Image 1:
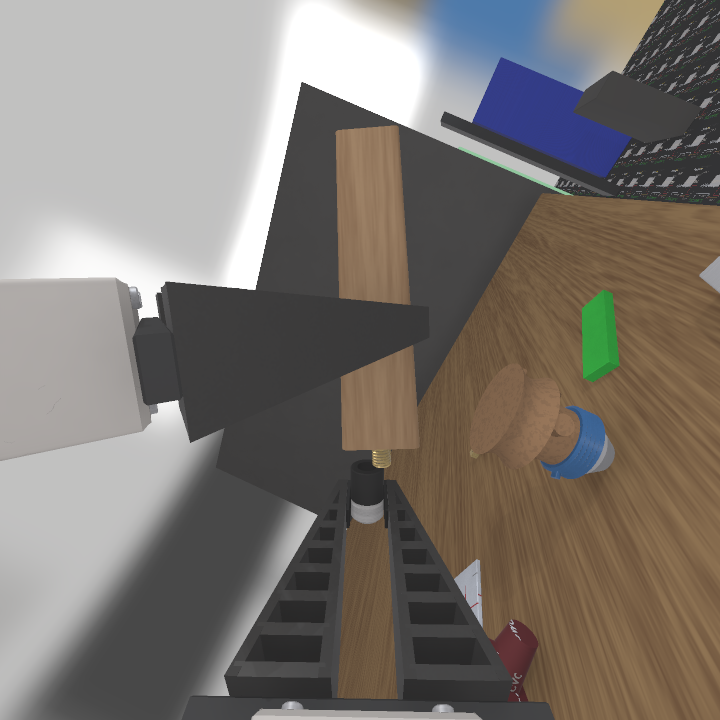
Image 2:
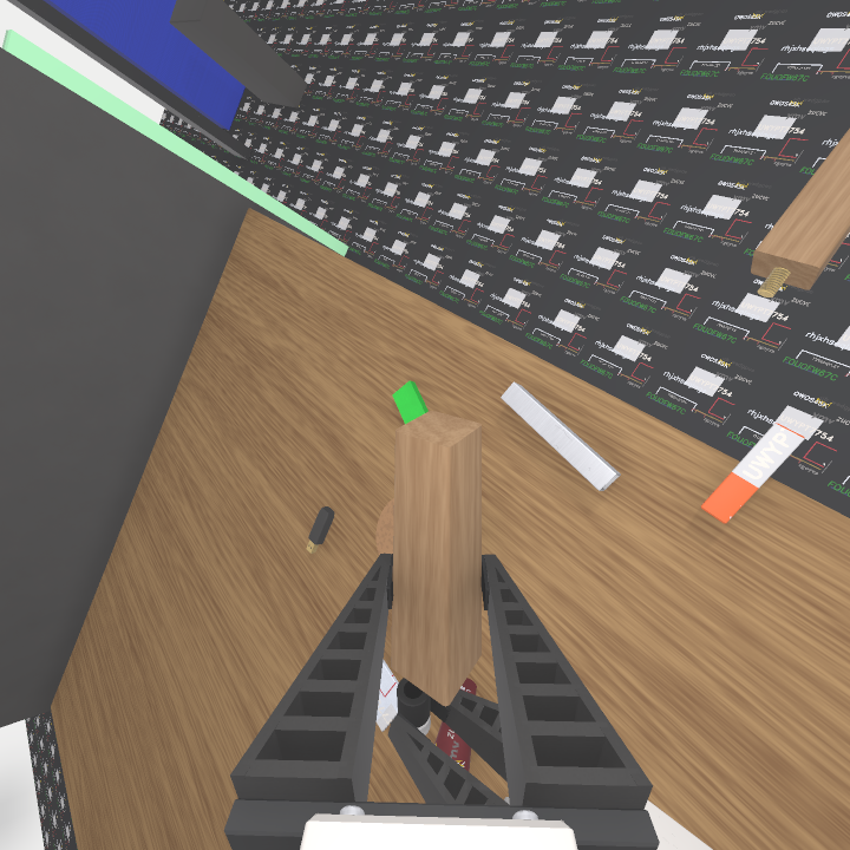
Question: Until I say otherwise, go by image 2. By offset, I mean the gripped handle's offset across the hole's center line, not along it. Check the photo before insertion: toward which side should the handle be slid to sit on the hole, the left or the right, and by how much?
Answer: The left, 10.3 mm
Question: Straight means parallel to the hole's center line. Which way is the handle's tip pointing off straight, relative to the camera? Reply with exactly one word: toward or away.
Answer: away
